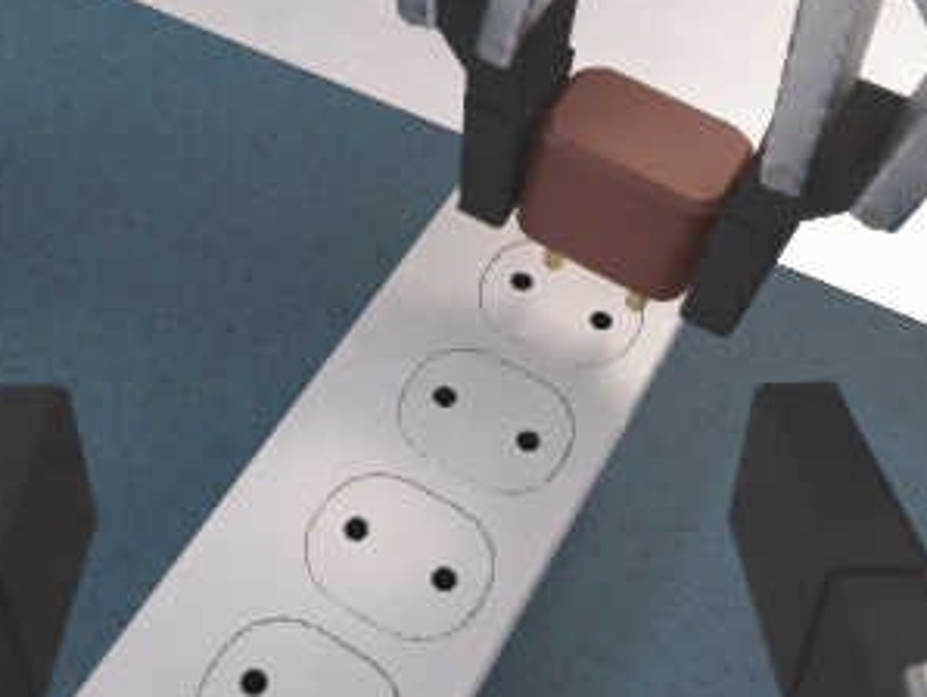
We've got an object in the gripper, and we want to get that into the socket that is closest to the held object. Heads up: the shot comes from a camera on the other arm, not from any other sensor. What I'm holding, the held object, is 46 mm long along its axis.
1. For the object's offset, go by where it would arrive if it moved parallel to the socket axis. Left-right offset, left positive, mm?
-5.4 mm
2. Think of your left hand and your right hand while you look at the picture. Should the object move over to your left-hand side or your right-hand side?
It should move over to the left-hand side.
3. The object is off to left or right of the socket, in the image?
Right
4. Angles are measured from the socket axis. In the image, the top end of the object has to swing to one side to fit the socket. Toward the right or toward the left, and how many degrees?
Toward the left, 2°
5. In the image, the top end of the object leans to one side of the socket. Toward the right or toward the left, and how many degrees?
Toward the right, 2°
